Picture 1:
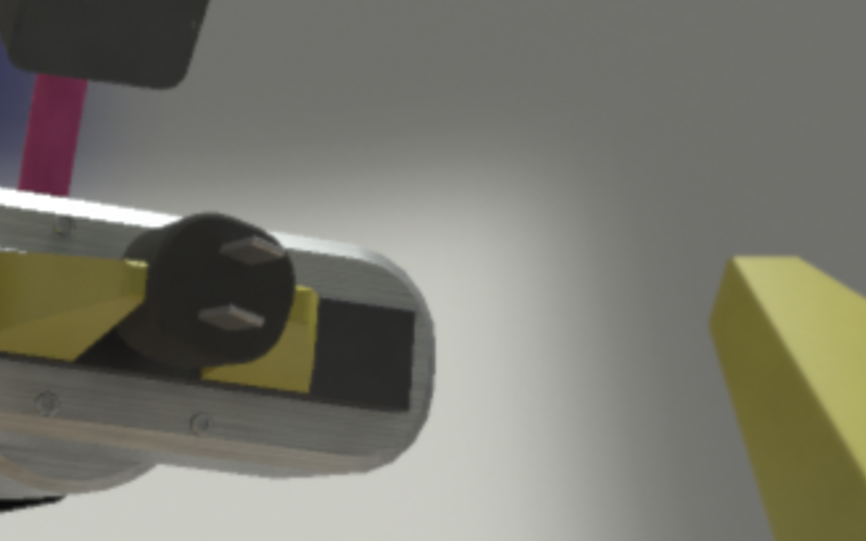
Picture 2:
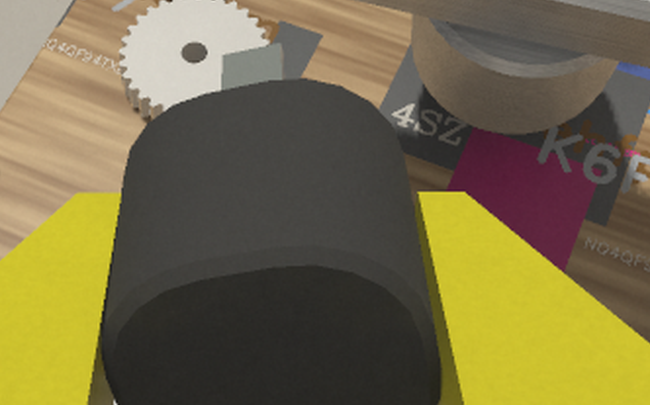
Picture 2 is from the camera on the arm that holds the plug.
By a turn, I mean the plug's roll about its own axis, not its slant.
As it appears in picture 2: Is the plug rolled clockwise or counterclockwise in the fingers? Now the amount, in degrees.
Counterclockwise, 13°
